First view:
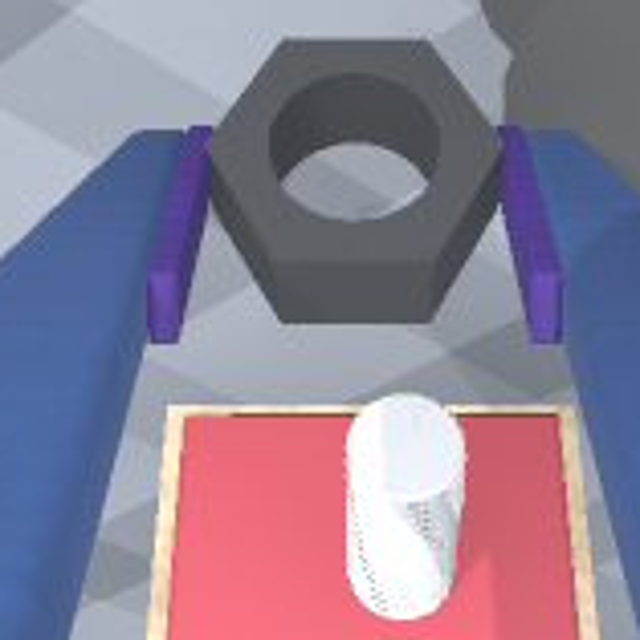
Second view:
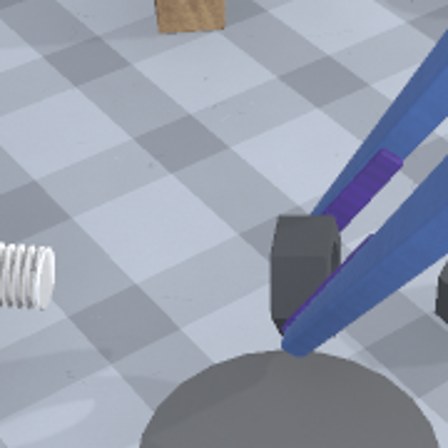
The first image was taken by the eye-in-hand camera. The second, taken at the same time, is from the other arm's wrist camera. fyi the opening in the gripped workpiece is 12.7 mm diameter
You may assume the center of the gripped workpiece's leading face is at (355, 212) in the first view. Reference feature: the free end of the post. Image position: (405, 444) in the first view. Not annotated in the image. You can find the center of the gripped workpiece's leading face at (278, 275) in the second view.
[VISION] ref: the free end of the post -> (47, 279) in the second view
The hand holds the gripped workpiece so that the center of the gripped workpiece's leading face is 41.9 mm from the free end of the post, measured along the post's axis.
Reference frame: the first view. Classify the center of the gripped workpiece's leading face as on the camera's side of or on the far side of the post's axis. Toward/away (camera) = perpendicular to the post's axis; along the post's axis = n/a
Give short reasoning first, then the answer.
The first view: leading end at (355, 212), post at (405, 444)
The second view: leading end at (278, 275), post at (47, 279)
Let g be the gap along the axis, d the offset away from the first view's camera, and s the offset to the right in the first view
s ≈ -4.8 mm
In the first view it looks 17.3 mm out along the axis: 0.46 g + 0.89 d + 0.03 s = 17.3
In the second view it looks 41.2 mm out along the axis: 0.97 g + 0.17 d - 0.18 s = 41.2
Solving: g = 41.9 mm, d = -2.1 mm
So: Camera's side

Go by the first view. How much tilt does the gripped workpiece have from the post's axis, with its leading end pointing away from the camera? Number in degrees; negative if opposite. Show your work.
Leading end at (355, 212)
10 mm back along its center line: (354, 145)
If it were straight, that would be at (355, 134)
The difference has a component of 11.0 px towards the camera
At about 10.75 px/mm, that's 11.0 / 10.75 = 1.0 mm
Its rear end leans asin(1.0 / 10) = 6° that way, so its leading end points away from the camera
So: +6

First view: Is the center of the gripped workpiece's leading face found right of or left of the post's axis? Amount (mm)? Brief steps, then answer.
Leading end at (355, 212), post at (405, 444)
Gap along the axis ≈ 41.9 mm
Pushed straight on, it lands at (356, 463)
Its miss has a component of 49.5 px left
Scale that way ≈ 10.29 px/mm
Offset = 49.5 / 10.29 = 4.8 mm
So: Left, 4.8 mm

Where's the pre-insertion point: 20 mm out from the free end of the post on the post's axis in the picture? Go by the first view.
(410, 336)

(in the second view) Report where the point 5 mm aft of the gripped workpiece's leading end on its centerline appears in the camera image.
(306, 276)

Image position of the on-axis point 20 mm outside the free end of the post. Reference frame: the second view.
(155, 290)

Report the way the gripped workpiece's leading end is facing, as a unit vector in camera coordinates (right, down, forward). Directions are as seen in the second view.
[-0.99, 0.00, 0.16]

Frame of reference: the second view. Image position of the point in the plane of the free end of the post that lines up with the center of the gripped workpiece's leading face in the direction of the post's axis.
(53, 253)

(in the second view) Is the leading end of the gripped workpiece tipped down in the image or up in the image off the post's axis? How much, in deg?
Down, 4 degrees

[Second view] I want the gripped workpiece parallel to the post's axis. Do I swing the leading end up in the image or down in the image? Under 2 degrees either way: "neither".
Up

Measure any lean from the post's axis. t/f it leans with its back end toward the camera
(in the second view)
true

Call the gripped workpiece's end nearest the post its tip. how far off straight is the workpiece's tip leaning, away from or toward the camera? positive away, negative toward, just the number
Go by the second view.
+4°
